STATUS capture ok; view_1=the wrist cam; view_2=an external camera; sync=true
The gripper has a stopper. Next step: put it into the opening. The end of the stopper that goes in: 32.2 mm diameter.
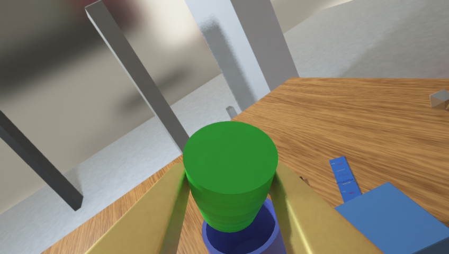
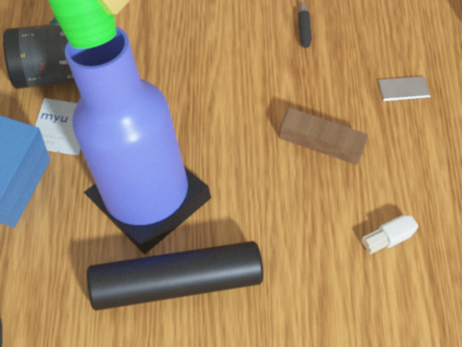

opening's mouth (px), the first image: [239, 221]
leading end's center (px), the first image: [228, 204]
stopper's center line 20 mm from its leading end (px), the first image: [229, 178]
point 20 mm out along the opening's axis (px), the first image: [229, 191]
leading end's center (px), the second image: [93, 38]
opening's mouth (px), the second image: [96, 46]
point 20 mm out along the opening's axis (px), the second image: [87, 19]
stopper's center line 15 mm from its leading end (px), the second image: [85, 13]
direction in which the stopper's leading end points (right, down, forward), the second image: [0.21, 0.82, 0.54]
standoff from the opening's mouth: 9 mm
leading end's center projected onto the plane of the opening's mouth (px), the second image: [97, 50]
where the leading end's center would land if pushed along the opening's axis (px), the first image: [233, 217]

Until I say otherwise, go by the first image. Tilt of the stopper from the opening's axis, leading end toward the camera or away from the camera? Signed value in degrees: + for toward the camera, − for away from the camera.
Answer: -17

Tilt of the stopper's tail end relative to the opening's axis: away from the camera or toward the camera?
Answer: toward

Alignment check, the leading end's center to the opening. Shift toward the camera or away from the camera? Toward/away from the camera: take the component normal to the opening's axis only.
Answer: toward

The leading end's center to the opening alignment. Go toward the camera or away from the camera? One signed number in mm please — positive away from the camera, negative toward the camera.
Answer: -4

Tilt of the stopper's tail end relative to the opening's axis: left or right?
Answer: right

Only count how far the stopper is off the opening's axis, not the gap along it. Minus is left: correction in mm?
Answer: 2 mm

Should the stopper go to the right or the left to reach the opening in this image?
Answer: The right

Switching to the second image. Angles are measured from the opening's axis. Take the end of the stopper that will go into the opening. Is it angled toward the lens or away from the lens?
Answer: Toward the lens

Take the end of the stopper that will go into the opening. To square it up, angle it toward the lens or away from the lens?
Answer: Away from the lens

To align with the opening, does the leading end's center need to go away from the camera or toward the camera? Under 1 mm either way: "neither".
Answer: away
